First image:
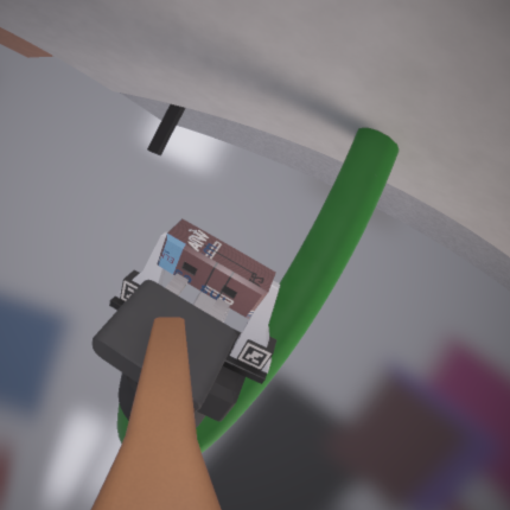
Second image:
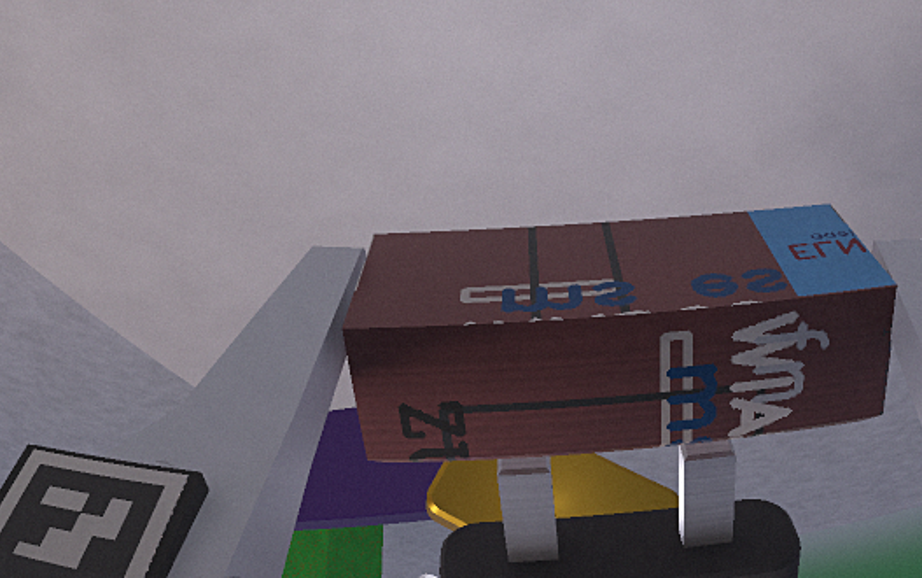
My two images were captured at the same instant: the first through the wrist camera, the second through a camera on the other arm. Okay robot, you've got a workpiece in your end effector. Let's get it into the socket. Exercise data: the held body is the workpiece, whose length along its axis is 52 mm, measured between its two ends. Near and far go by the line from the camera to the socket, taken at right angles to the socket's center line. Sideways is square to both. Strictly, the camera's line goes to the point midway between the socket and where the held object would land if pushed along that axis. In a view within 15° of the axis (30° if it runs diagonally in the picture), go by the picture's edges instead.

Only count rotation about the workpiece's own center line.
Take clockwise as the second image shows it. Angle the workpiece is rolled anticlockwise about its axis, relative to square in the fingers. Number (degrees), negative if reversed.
18
